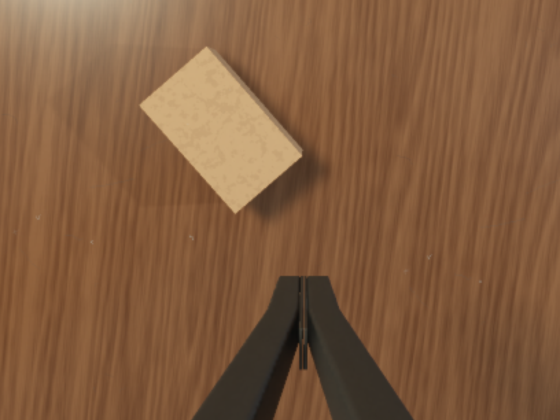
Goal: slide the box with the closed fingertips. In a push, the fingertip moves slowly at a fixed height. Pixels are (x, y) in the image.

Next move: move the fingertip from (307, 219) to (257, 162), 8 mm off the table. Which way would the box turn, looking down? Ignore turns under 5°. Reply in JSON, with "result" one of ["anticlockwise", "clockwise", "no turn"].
{"result": "no turn"}
